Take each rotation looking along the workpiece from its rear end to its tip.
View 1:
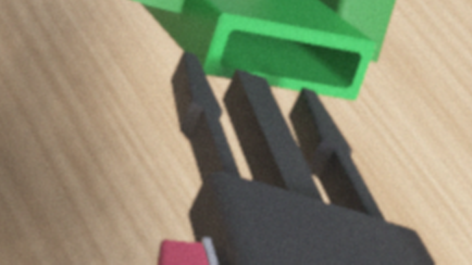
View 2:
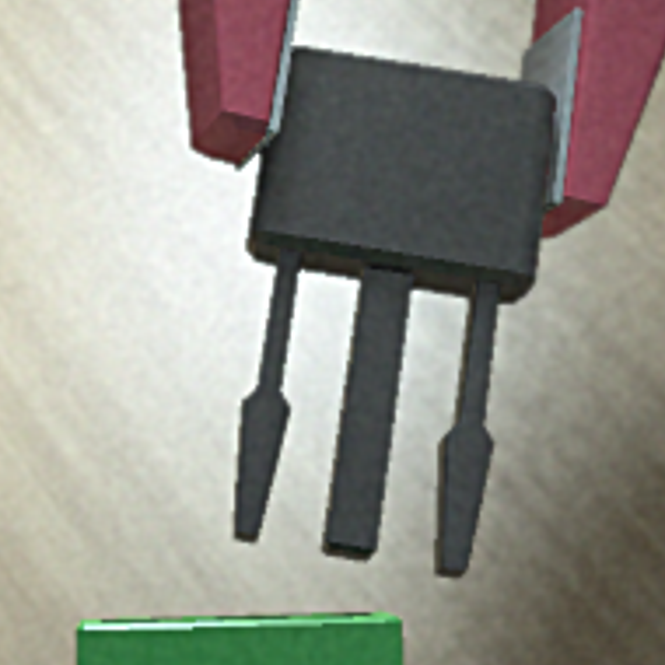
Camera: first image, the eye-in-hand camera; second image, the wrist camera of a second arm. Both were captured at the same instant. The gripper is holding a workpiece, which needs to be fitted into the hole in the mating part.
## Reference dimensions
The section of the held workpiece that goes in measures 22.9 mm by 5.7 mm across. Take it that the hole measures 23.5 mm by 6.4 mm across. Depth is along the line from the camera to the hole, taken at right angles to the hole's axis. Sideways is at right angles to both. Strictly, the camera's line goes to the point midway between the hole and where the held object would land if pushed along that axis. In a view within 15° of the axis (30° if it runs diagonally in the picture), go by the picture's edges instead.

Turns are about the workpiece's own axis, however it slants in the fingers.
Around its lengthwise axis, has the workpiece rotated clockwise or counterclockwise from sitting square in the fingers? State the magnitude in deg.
13.3° clockwise
